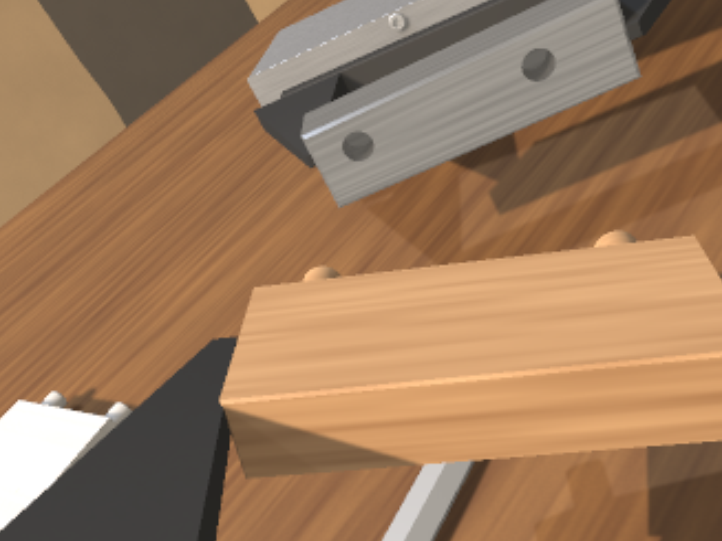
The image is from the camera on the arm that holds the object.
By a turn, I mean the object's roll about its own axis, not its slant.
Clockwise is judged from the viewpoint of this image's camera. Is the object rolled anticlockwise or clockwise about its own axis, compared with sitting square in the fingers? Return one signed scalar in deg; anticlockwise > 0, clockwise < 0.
+4.8
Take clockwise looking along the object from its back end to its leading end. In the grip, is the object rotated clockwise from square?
no
